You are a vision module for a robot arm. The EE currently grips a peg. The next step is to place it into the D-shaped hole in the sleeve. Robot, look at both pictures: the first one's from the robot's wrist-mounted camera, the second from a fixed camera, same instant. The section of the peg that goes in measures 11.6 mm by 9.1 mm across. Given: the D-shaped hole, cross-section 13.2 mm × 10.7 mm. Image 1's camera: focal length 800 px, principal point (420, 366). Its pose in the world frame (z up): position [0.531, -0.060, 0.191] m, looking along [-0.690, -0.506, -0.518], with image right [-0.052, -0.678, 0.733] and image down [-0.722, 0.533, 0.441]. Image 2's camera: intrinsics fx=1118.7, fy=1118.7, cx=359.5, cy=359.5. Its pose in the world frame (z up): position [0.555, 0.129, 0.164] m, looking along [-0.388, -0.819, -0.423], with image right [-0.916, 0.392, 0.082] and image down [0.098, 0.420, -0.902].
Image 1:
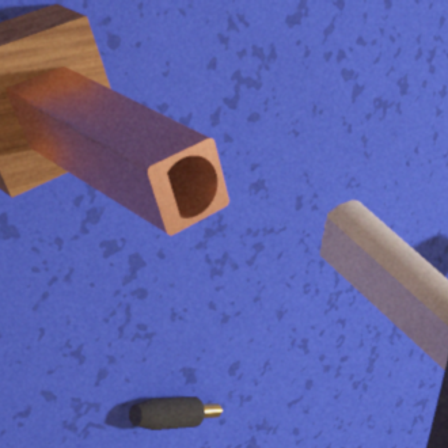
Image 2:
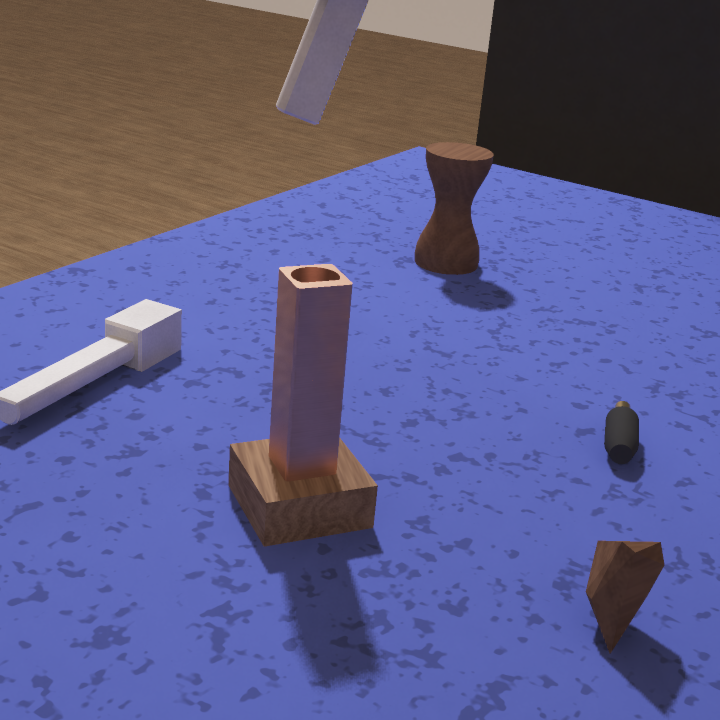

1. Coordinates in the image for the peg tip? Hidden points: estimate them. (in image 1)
(334, 225)
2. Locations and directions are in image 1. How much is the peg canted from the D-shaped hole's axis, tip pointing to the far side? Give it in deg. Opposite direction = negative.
-15
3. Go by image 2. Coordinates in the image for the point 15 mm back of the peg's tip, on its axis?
(319, 59)
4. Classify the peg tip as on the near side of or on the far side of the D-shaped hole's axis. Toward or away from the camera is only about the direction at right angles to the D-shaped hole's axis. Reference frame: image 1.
Near side
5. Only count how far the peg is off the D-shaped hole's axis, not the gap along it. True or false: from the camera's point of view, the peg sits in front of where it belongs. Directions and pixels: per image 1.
True
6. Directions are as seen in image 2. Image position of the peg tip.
(296, 116)
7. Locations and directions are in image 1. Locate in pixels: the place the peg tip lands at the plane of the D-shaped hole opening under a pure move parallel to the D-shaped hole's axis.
(189, 150)
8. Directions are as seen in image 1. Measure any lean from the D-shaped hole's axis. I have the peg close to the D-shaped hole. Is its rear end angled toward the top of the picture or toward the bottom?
Bottom
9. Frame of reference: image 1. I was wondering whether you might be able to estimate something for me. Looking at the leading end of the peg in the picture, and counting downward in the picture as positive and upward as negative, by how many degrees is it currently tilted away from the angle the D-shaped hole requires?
-13°
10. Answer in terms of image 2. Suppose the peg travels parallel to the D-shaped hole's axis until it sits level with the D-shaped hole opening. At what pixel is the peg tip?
(287, 275)
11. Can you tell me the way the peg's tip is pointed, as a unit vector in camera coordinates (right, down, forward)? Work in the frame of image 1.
[-0.71, -0.66, 0.25]
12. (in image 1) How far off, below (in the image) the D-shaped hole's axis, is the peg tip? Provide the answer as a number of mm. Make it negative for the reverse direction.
-6
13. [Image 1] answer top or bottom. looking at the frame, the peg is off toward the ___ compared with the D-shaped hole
top
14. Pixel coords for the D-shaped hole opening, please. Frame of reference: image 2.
(315, 275)
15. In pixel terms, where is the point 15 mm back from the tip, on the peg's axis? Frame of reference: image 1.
(396, 281)
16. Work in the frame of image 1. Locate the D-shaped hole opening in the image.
(190, 187)
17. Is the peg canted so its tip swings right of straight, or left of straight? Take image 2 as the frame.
Left
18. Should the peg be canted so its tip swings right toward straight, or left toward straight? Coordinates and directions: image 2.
Right
